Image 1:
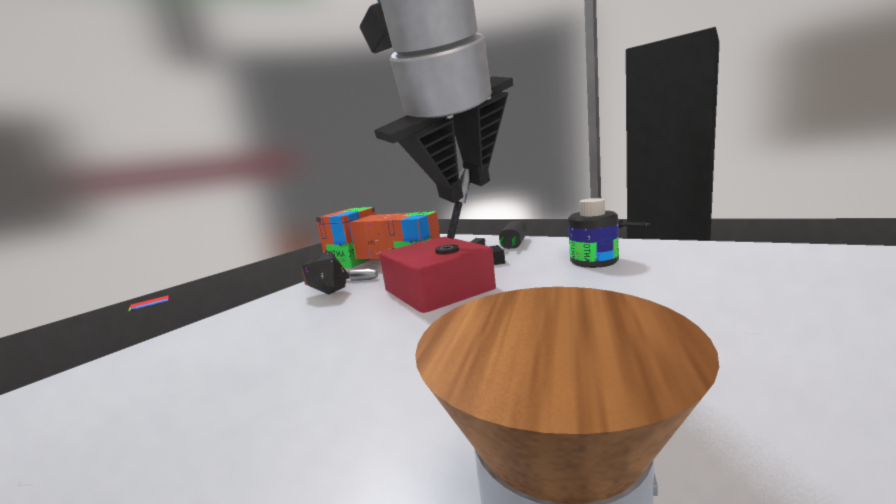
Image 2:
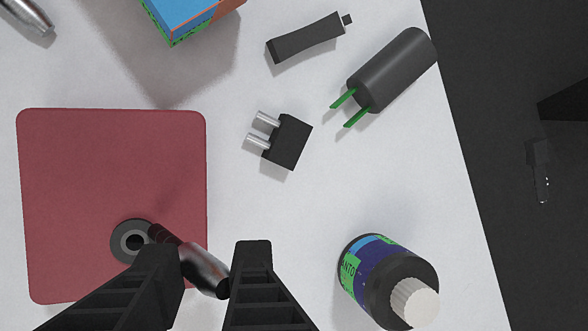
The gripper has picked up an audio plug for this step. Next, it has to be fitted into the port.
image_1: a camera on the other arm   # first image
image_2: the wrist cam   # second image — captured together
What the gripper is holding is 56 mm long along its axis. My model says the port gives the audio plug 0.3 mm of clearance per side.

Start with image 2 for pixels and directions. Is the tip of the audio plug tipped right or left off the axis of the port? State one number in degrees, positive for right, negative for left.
-21.9
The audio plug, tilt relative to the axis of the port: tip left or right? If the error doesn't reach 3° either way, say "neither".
left
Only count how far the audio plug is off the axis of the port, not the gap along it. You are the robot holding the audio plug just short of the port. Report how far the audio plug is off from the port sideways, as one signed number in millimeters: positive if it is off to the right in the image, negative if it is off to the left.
+7 mm
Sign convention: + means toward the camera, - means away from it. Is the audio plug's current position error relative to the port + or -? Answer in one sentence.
The error is +.
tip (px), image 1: (450,238)
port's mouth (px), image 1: (446,247)
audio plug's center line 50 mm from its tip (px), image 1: (464,177)
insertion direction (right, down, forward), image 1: [0.12, 0.96, 0.24]
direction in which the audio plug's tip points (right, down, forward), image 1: [-0.23, 0.97, 0.09]
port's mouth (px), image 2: (134,242)
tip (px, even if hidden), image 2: (154,230)
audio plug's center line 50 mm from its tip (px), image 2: (215,280)
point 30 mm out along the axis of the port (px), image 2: (127,271)
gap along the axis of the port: 5 mm
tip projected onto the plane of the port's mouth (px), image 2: (154,226)
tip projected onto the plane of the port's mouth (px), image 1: (451,244)
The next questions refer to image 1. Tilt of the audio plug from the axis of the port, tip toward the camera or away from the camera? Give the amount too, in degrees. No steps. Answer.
toward, 8.2°
